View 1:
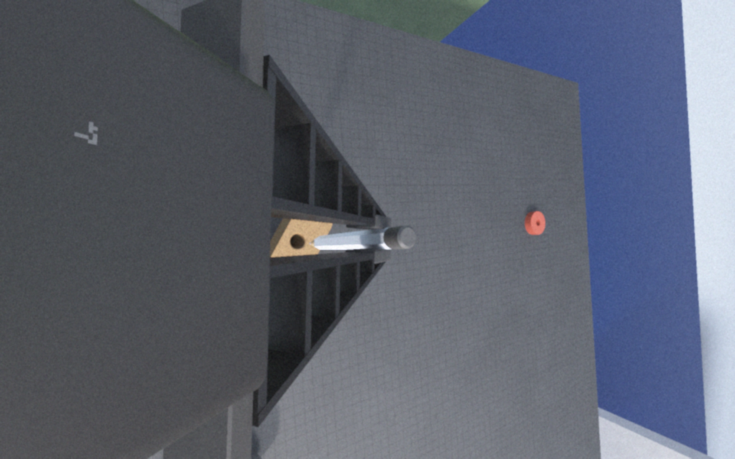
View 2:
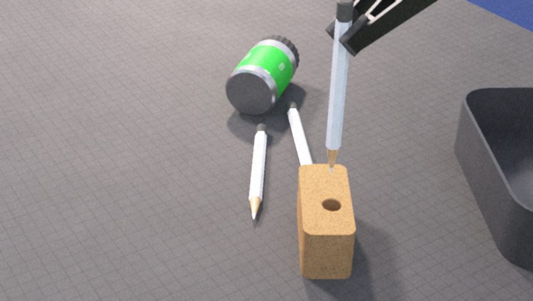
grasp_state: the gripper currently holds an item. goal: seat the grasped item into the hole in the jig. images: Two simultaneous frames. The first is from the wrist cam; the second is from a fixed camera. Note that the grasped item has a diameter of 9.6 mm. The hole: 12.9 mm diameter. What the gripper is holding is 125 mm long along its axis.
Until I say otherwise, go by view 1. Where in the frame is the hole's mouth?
(297, 241)
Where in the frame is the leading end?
(309, 243)
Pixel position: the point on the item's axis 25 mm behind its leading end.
(321, 242)
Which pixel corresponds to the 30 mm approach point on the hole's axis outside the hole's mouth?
(308, 242)
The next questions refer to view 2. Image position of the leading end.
(330, 173)
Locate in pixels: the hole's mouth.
(332, 204)
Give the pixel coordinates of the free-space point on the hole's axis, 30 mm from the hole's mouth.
(335, 168)
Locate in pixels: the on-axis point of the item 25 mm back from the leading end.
(333, 142)
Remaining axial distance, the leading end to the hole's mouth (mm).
26.1 mm
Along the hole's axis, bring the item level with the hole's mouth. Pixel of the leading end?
(328, 204)
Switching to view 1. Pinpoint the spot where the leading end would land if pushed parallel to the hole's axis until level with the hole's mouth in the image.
(300, 242)
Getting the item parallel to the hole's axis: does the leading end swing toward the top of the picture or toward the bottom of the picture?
Up
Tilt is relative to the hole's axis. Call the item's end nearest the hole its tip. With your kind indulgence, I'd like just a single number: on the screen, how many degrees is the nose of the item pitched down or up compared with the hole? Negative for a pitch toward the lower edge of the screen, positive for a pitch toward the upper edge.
-2°
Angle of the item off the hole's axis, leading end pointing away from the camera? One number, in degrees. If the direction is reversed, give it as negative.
-1
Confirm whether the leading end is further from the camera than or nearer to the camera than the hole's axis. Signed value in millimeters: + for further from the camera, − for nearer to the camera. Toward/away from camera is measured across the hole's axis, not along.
2.4
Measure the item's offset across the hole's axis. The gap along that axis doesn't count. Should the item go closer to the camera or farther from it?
Closer
